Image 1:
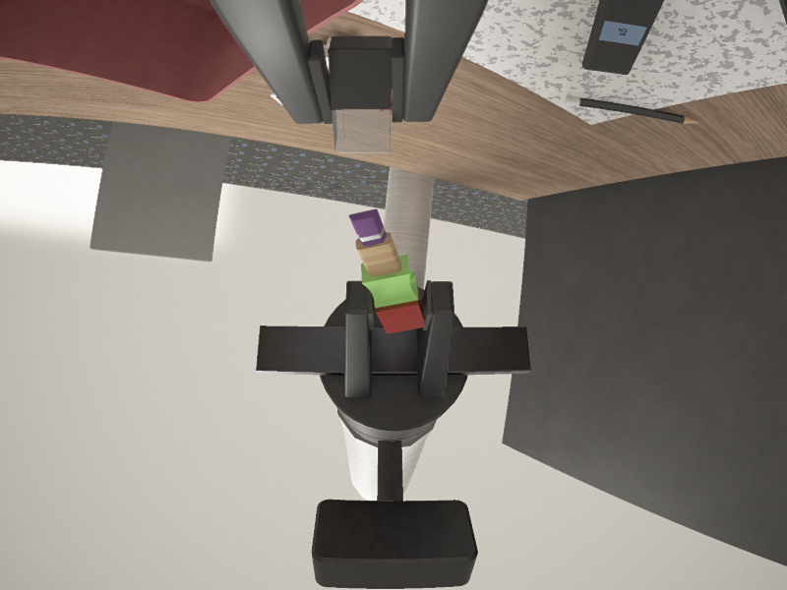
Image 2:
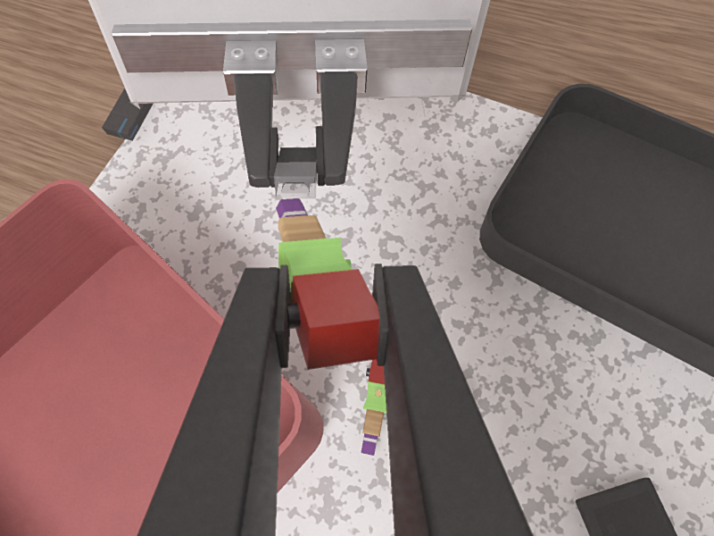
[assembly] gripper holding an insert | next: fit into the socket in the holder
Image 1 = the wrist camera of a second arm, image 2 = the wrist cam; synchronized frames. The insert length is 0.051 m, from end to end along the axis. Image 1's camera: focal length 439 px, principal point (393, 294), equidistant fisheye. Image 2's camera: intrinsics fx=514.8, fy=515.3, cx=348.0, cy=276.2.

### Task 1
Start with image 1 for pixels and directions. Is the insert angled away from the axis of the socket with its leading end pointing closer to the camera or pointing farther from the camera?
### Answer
closer
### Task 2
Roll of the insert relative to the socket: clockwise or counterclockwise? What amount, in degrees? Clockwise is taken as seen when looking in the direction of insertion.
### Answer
clockwise, 4°
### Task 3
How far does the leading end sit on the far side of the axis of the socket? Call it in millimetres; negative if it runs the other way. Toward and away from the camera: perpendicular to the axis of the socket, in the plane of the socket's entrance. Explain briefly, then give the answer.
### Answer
Image 1: leading end at (362, 215), socket at (362, 145)
Image 2: leading end at (289, 203), socket at (295, 188)
Let g be the gap along the axis, d the offset away from image 1's camera, and s the offset to the right in image 1
s ≈ -0.5 mm
In image 1 it looks 16.5 mm out along the axis: 0.82 g - 0.57 d = 16.5
In image 2 it looks 3.8 mm out along the axis: 0.41 g + 0.91 d - 0.1 s = 3.8
Solving: g = 17.5 mm, d = -3.8 mm
=> -3.8
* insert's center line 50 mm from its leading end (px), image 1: (404, 315)
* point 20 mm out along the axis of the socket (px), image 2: (291, 221)
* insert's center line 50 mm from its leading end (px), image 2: (343, 340)
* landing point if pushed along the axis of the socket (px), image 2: (293, 175)
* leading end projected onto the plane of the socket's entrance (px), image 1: (360, 155)
